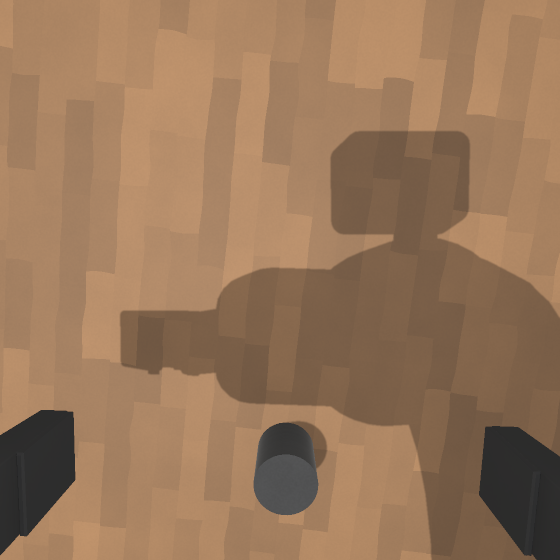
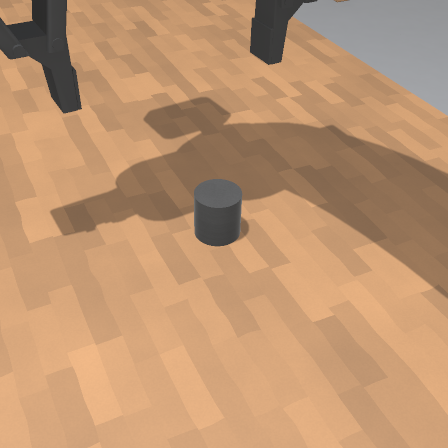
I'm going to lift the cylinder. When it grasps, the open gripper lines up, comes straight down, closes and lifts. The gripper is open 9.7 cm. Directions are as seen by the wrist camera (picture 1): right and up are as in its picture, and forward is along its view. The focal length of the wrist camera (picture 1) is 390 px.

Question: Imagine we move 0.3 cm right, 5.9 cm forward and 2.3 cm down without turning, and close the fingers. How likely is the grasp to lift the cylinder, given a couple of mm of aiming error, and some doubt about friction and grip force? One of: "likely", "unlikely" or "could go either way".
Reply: likely
